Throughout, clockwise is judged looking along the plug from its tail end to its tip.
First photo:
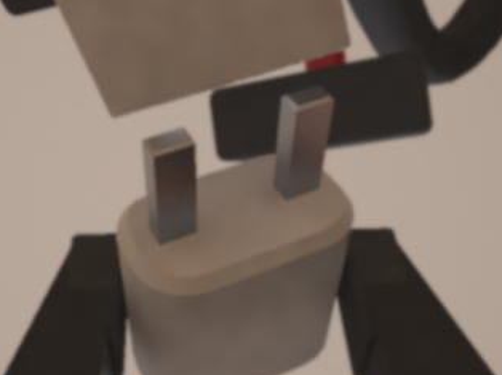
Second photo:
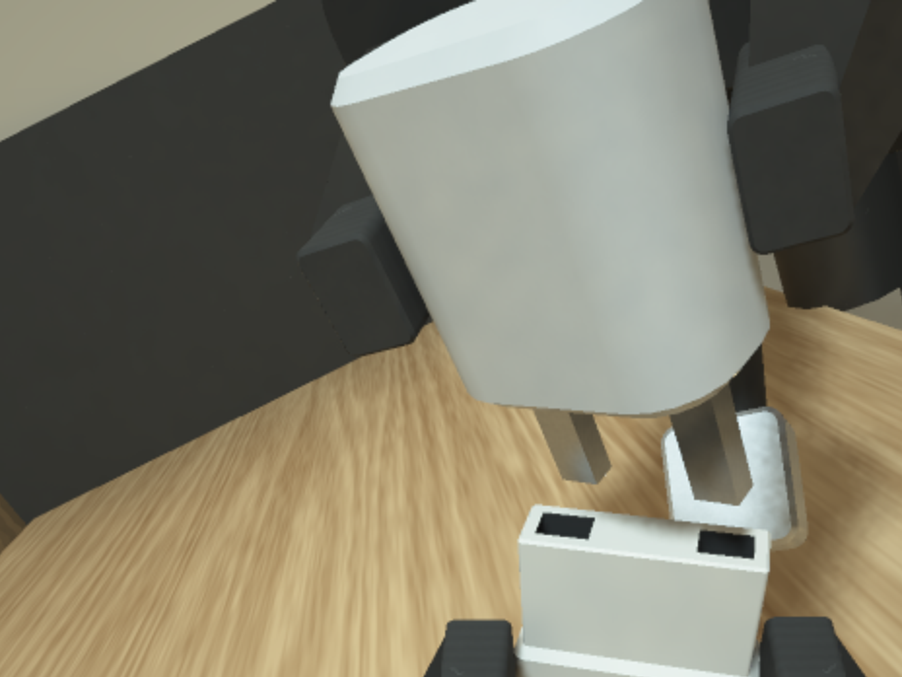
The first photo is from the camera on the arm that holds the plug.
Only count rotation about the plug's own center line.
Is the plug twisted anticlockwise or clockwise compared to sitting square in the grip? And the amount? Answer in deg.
24° clockwise
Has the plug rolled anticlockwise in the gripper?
No
